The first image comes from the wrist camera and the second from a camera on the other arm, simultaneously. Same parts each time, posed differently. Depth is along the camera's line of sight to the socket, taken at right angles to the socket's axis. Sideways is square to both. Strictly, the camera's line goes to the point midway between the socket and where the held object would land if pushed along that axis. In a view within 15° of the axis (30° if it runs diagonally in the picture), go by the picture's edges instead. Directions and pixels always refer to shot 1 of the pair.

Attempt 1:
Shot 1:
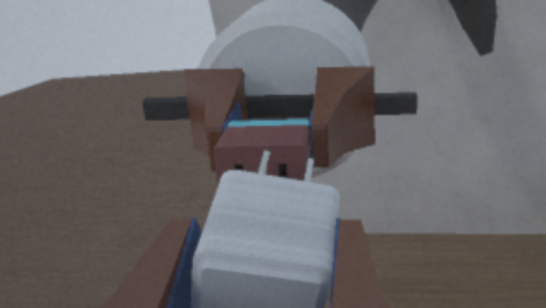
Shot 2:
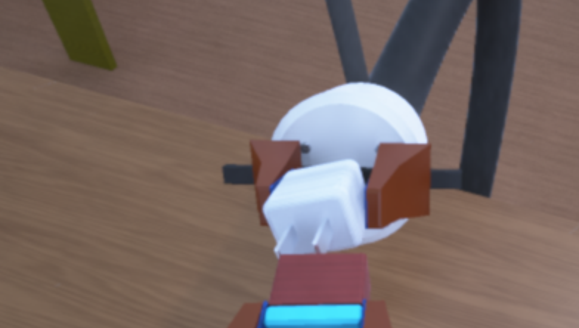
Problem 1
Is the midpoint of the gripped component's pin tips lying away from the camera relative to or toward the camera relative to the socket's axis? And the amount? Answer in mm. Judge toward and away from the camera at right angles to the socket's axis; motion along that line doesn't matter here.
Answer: 7.7 mm toward

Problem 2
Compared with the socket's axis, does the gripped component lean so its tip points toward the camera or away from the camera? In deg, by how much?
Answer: 18° toward
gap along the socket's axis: 2.9 mm

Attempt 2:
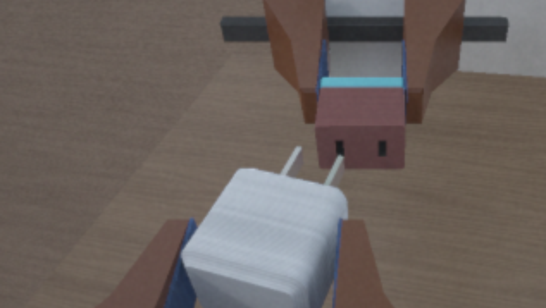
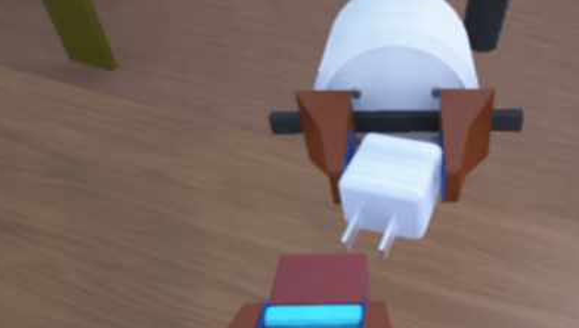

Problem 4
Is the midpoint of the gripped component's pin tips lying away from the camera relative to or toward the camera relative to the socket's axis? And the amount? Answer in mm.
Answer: 1.2 mm toward
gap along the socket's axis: 6.4 mm

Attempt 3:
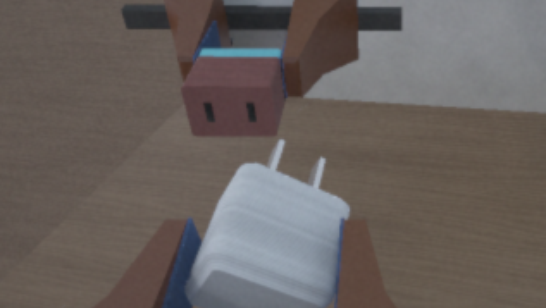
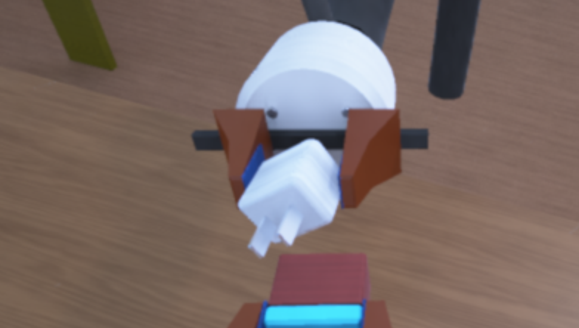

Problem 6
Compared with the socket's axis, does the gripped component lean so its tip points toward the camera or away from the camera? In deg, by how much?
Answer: 8° toward
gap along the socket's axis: 14.8 mm

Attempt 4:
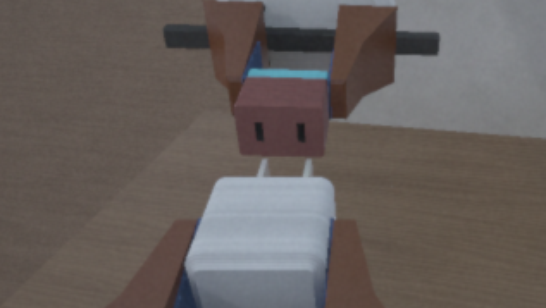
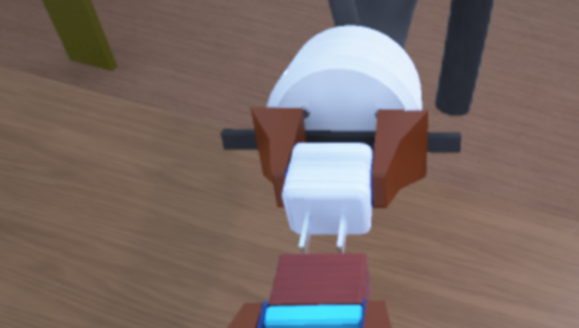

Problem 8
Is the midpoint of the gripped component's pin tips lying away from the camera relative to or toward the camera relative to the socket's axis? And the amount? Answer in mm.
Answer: 3.1 mm away

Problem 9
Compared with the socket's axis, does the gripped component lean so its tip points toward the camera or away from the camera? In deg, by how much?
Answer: 0°
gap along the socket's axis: 11.6 mm

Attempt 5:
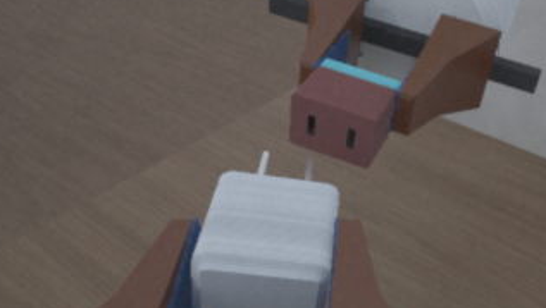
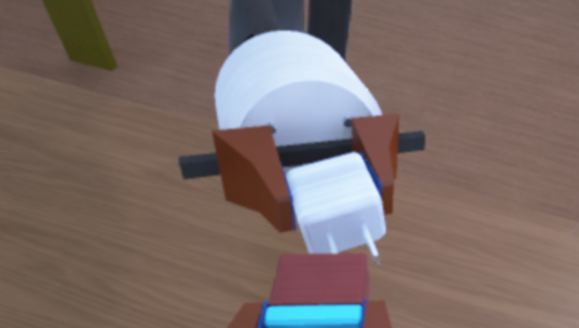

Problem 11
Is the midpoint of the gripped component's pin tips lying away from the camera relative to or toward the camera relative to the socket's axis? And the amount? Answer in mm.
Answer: 11.6 mm away
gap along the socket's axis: 9.0 mm
